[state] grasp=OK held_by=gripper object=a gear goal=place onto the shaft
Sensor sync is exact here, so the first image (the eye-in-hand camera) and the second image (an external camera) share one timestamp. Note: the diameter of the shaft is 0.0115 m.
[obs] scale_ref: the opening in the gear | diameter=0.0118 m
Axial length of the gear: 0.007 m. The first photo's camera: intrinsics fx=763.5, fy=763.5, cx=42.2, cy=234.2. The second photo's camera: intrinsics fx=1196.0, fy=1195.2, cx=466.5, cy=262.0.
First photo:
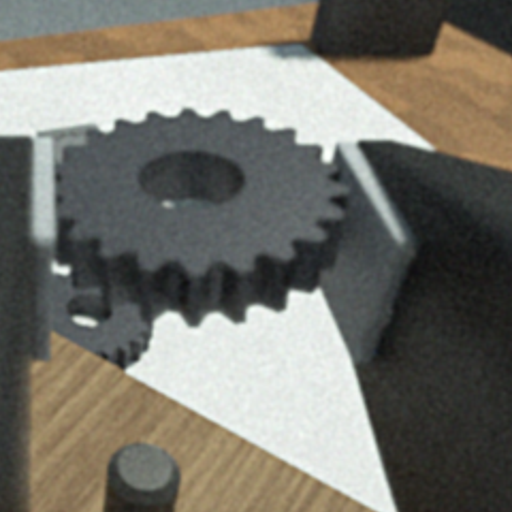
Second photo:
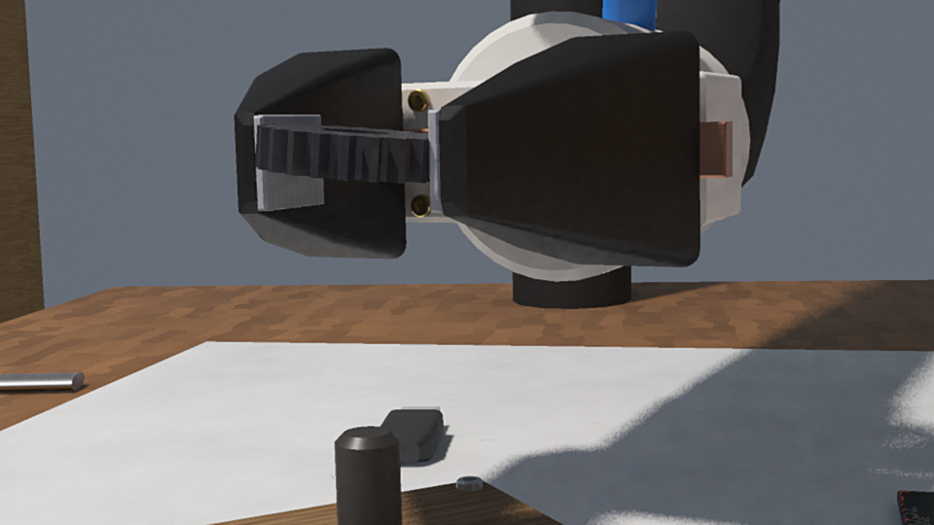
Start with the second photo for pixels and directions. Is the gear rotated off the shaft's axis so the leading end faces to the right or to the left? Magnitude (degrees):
left, 5 deg
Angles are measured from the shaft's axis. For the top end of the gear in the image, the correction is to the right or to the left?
left
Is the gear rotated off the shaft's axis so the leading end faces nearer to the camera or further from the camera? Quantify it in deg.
further, 3 deg
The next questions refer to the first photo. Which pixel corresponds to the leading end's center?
(189, 228)
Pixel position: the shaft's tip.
(144, 466)
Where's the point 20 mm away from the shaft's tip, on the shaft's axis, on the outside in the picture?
(158, 376)
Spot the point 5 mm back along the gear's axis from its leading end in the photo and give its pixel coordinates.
(190, 193)
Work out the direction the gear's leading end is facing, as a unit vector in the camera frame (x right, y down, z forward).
[0.09, 0.79, 0.61]
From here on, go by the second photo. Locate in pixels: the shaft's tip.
(366, 431)
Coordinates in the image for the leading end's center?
(353, 172)
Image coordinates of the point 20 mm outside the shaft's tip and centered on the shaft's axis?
(362, 318)
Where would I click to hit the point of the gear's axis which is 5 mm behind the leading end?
(354, 143)
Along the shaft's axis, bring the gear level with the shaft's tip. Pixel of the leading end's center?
(362, 431)
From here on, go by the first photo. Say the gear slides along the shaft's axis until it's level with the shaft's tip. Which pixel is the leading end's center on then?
(150, 466)
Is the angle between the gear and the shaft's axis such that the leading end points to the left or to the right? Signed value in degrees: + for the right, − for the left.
+6
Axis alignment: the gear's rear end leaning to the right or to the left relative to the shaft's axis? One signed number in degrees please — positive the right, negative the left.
-6
